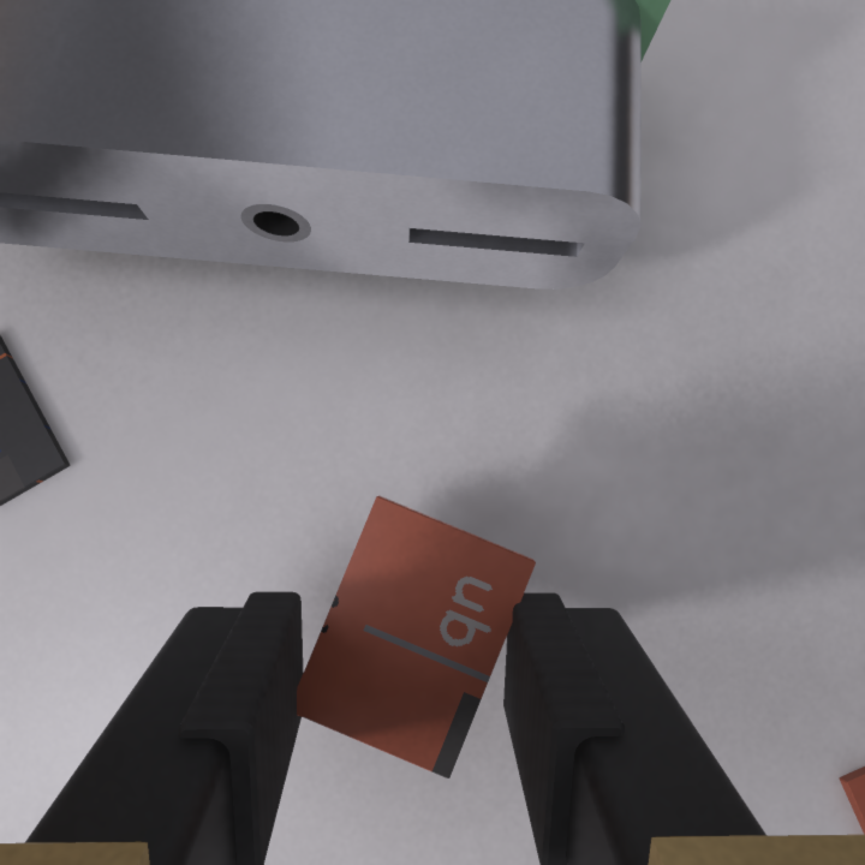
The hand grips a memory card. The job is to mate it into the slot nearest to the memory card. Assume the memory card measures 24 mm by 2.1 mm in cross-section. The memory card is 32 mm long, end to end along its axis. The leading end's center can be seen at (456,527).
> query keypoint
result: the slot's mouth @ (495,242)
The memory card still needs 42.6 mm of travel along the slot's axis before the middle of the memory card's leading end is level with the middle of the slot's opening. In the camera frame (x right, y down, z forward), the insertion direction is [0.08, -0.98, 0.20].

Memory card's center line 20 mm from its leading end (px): (401,660)
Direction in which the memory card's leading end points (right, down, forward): [0.38, -0.92, 0.04]
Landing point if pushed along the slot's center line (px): (473,250)
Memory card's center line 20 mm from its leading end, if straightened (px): (446,678)
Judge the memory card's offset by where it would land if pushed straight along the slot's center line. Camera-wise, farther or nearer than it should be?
Farther
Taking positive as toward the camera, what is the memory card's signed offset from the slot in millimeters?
-2.6 mm
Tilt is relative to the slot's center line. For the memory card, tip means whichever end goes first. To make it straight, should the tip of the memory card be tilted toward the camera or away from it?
The tip should be tilted 8° away from the camera.
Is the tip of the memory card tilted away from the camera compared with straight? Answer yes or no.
no
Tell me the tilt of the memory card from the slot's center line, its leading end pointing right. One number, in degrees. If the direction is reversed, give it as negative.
19
